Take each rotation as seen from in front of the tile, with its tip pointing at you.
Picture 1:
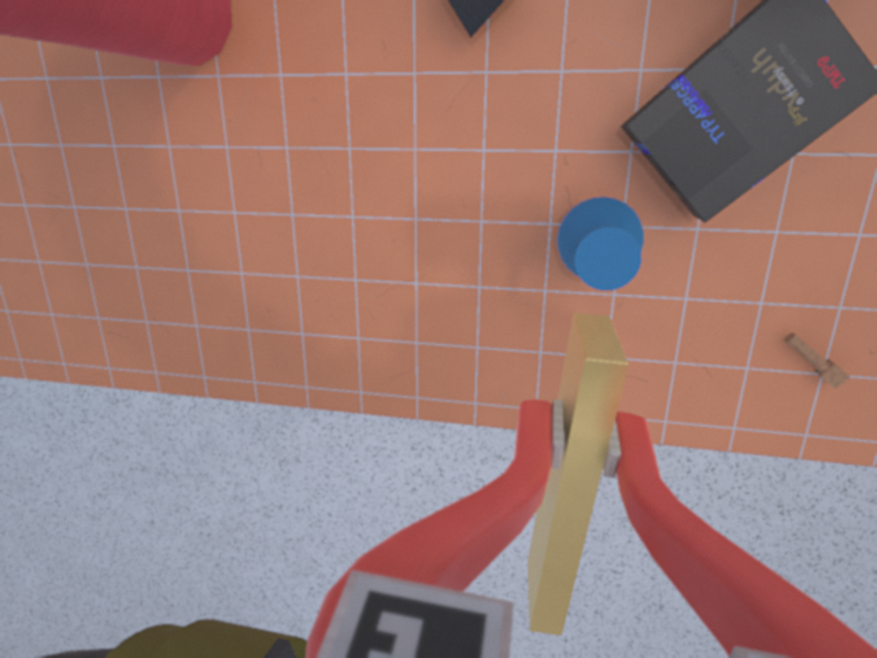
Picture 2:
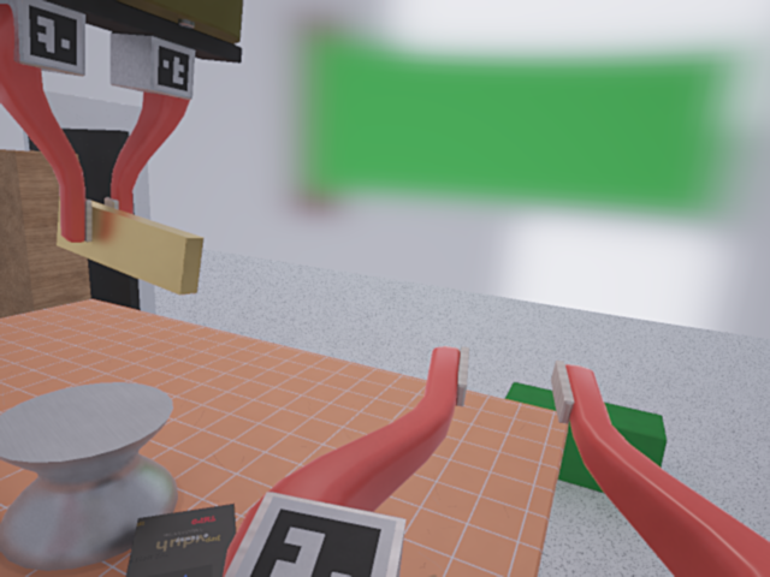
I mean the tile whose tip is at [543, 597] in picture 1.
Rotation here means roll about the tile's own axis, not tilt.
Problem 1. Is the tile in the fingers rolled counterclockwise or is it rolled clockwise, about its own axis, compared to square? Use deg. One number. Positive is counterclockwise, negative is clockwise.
-4
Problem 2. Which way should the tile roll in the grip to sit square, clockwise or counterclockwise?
Counterclockwise
